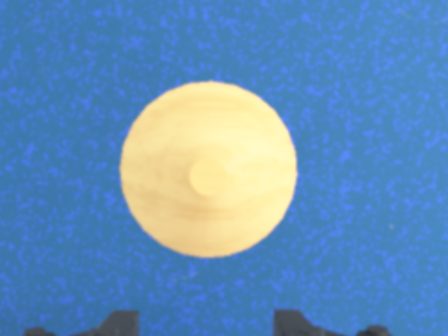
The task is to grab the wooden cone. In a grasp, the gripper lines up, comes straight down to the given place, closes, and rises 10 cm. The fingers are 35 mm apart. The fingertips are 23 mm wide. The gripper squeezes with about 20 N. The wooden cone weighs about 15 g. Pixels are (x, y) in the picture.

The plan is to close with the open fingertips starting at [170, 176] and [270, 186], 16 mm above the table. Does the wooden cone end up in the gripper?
No.
